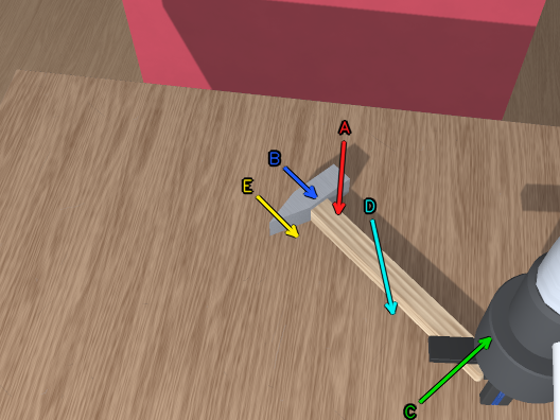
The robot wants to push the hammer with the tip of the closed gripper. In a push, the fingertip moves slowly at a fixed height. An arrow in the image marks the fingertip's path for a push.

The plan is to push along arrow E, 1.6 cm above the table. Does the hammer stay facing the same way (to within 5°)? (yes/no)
no
